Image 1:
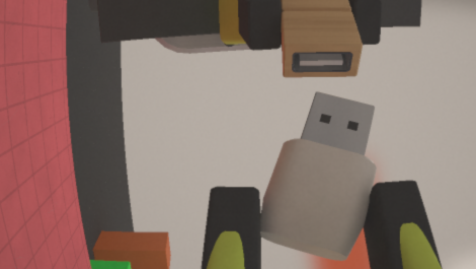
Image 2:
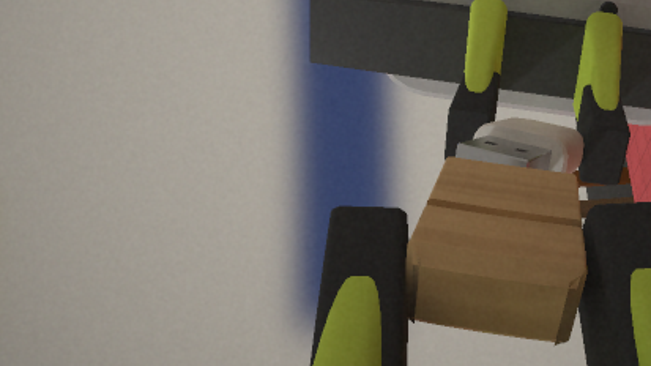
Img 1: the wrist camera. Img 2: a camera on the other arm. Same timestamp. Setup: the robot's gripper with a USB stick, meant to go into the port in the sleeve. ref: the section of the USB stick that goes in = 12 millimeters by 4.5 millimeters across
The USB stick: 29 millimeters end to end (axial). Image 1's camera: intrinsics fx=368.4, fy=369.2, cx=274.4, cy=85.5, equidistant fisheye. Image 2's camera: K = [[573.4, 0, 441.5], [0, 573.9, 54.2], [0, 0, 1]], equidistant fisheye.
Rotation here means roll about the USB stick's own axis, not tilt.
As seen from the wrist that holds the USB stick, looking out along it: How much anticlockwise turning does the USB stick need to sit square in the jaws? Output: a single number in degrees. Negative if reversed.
-2
